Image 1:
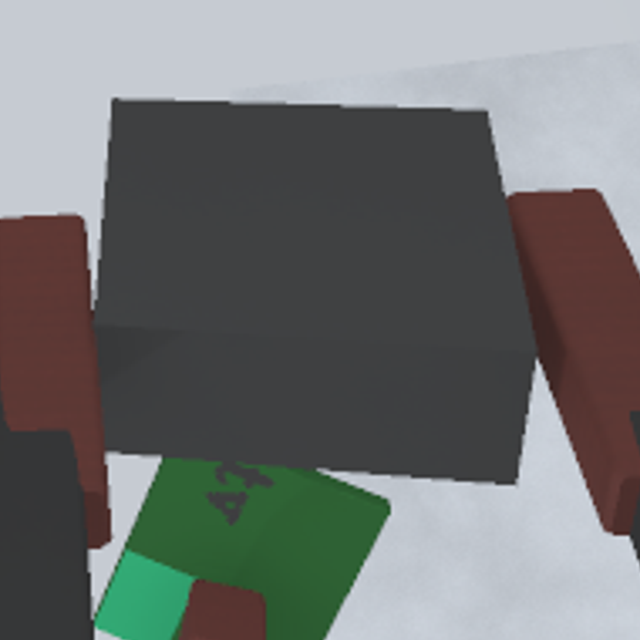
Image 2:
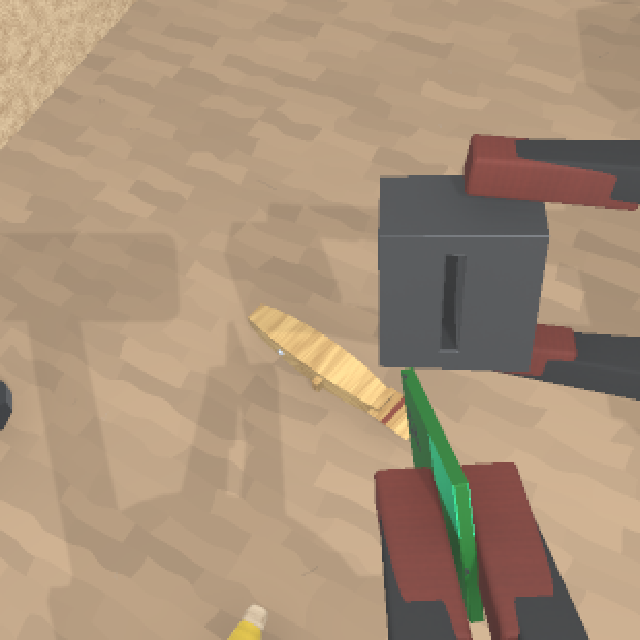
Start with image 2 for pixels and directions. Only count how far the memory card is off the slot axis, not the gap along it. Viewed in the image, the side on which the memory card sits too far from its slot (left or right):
Left

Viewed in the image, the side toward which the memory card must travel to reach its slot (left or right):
Right

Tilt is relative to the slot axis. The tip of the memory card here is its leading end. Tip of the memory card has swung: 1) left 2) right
1

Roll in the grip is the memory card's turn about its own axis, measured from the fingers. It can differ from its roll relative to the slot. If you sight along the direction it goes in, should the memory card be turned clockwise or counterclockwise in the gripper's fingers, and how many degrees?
Clockwise, 4.9 degrees

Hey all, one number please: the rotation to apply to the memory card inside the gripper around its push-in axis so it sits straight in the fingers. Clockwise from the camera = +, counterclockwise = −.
4.9°

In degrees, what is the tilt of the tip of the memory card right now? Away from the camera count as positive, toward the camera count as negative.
+19.1°

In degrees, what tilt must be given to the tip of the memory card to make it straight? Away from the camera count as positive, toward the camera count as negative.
-19.1°

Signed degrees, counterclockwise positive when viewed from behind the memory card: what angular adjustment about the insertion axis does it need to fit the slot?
-5.5

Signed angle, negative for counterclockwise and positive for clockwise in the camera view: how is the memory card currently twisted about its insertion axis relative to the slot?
-5.5°

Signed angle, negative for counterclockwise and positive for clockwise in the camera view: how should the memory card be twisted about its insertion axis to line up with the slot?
5.5°
